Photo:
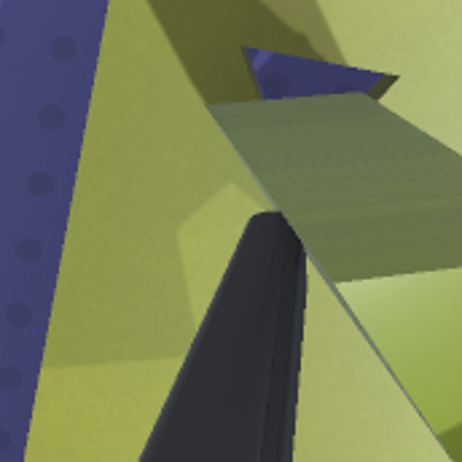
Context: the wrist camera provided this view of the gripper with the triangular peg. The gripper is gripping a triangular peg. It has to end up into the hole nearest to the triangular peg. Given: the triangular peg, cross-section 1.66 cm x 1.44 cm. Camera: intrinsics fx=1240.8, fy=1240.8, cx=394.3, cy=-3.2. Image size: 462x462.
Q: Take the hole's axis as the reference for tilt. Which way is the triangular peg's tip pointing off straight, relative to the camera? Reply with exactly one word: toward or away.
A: away
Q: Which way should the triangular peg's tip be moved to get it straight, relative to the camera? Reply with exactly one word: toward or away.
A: toward
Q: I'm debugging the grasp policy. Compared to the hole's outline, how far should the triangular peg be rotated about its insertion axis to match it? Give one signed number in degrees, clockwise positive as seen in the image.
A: 14°
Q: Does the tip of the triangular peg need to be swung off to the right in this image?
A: Yes.
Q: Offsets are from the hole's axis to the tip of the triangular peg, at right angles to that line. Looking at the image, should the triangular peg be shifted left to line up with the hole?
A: No
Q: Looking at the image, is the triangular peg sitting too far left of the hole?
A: Yes
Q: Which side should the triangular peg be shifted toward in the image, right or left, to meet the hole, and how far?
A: Right, 3.0 mm
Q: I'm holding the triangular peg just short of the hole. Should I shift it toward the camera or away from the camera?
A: I should shift it toward the camera.
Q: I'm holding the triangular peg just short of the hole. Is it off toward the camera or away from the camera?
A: It's off away from the camera.
